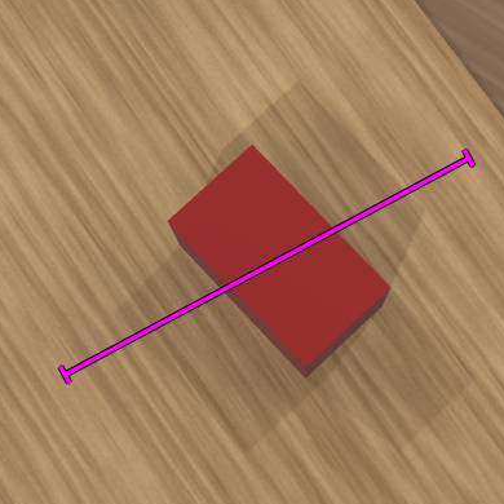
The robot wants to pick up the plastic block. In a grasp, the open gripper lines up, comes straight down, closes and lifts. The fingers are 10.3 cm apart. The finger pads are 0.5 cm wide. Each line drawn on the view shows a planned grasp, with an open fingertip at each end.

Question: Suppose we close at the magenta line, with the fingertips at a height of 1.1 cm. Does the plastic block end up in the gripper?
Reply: Yes
